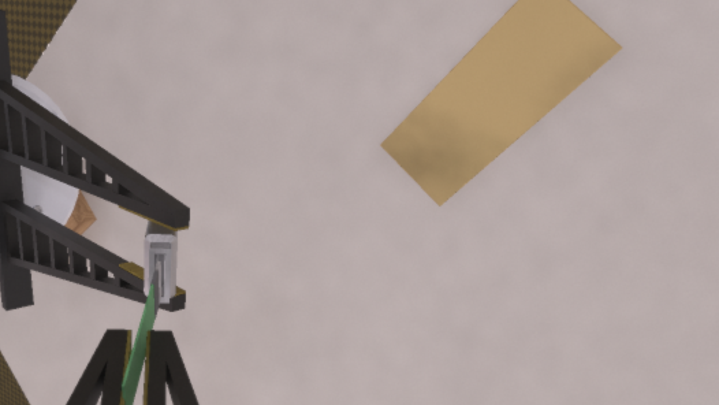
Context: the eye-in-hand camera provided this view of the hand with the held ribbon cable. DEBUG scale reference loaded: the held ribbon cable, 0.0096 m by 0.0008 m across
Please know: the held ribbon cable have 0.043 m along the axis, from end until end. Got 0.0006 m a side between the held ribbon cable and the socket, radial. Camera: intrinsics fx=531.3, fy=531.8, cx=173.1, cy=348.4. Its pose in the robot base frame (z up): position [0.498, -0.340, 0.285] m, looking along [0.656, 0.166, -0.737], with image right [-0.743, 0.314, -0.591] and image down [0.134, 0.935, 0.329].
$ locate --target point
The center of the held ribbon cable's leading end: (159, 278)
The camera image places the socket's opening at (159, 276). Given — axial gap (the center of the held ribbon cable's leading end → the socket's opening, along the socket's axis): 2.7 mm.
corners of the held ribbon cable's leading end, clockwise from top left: (157, 260), (160, 261), (161, 295), (158, 295)
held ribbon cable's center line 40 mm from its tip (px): (127, 395)
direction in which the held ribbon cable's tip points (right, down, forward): [0.13, -0.64, 0.76]
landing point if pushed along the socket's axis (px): (160, 274)

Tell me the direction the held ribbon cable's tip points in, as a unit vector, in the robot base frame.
[0.32, -0.43, -0.84]

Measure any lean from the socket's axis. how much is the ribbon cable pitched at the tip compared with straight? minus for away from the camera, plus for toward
+12°

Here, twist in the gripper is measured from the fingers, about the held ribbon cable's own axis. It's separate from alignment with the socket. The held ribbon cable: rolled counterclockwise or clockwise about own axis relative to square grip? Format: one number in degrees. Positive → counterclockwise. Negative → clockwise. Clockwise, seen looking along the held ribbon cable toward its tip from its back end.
3

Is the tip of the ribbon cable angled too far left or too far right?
Too far right

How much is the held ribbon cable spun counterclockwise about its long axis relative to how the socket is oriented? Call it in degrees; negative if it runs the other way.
2
